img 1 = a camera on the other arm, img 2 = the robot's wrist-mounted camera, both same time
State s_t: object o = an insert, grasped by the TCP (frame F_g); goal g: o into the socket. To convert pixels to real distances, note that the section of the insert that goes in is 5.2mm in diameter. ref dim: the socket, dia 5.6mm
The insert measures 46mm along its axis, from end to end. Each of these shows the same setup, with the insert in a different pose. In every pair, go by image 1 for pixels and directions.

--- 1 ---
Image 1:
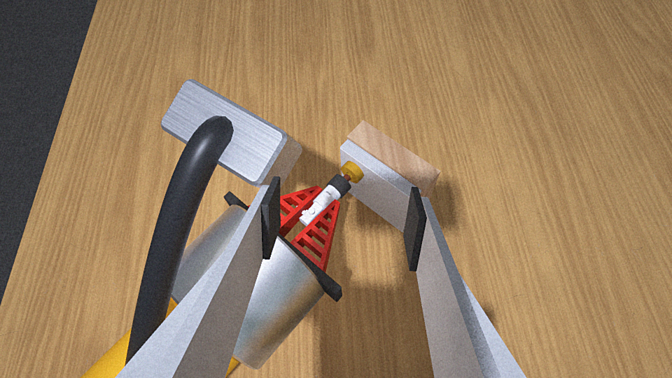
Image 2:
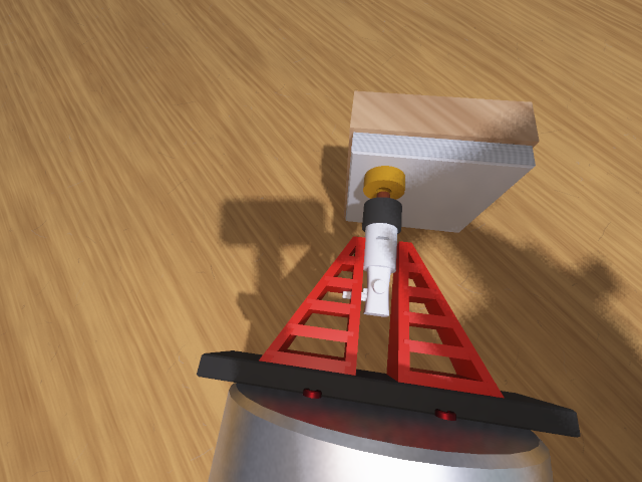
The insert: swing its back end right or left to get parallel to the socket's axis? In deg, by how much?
0°
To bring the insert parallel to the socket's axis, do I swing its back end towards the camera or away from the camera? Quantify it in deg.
0°
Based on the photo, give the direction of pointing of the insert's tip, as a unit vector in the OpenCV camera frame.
[0.65, -0.69, 0.32]

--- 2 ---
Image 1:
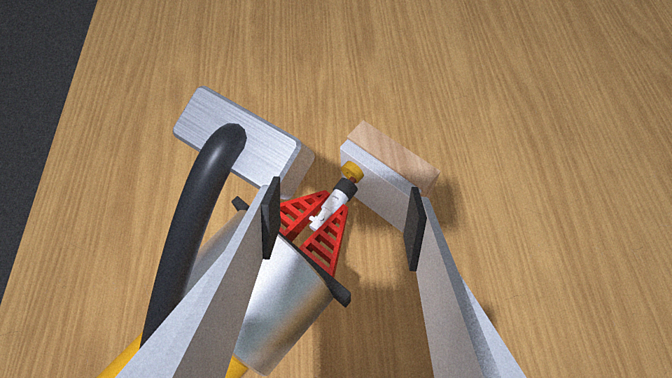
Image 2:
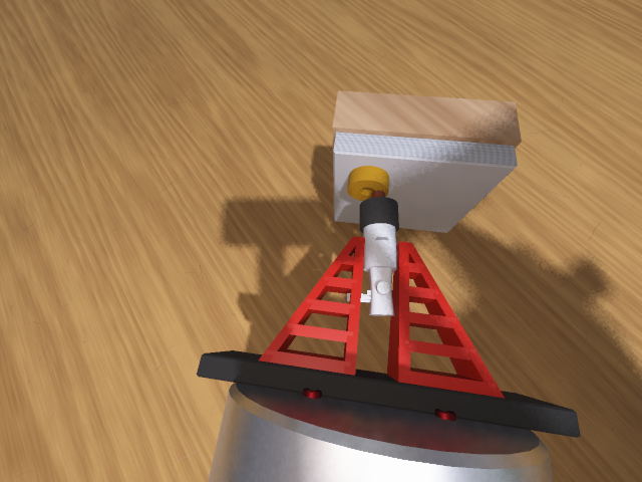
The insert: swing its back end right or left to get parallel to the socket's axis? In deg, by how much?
left, 5°
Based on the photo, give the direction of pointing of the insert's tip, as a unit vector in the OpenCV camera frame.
[0.59, -0.74, 0.32]

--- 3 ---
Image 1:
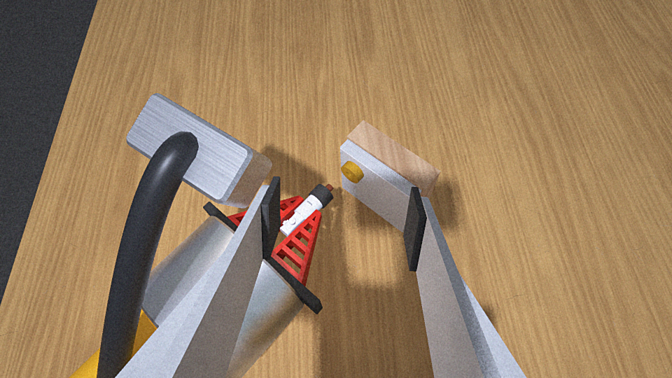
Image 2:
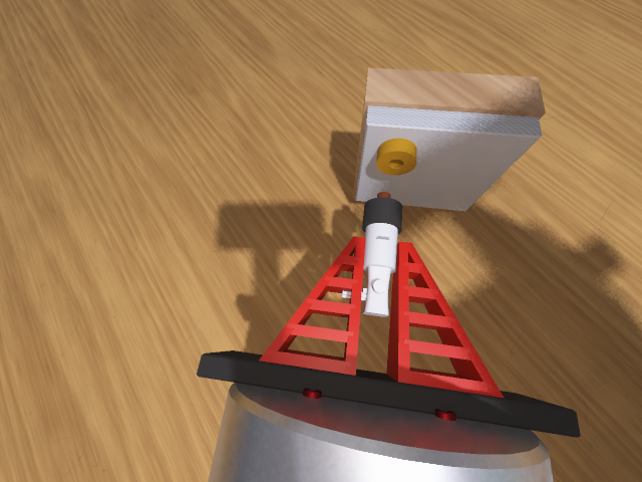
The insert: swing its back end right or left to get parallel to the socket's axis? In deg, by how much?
right, 1°
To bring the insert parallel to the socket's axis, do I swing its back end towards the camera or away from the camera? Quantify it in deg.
away, 1°
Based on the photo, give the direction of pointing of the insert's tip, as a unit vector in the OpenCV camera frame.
[0.66, -0.67, 0.33]

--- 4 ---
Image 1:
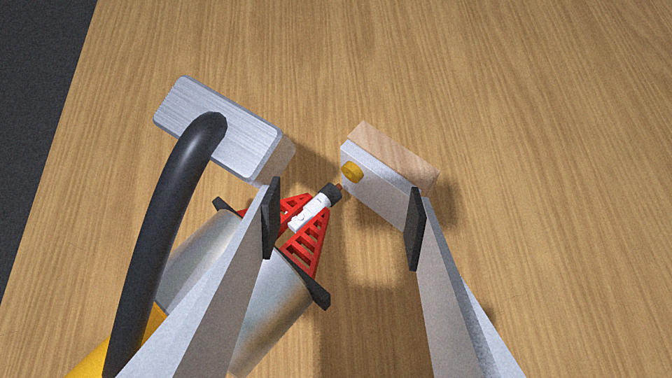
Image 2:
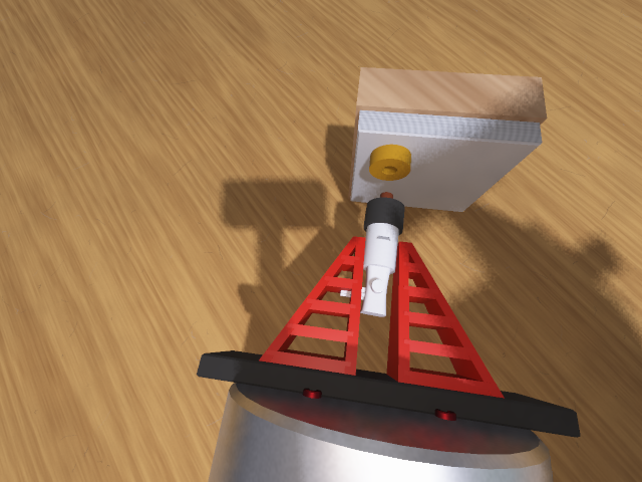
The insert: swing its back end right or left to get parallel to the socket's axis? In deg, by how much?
right, 4°
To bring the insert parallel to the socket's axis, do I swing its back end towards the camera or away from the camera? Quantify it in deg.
away, 3°
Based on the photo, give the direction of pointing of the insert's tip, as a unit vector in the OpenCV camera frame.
[0.70, -0.61, 0.37]
